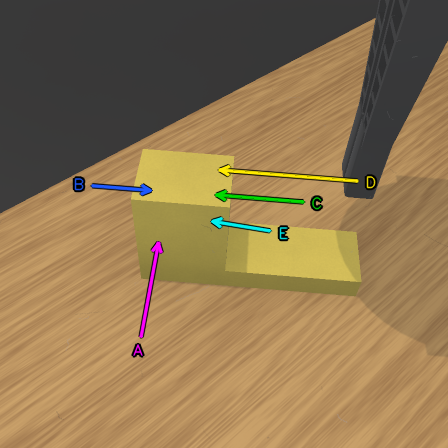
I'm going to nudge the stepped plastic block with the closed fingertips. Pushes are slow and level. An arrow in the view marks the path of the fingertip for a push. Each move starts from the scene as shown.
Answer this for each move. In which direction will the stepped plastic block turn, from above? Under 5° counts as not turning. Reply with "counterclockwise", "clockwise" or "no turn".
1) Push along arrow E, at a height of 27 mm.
no turn
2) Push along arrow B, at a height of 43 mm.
no turn
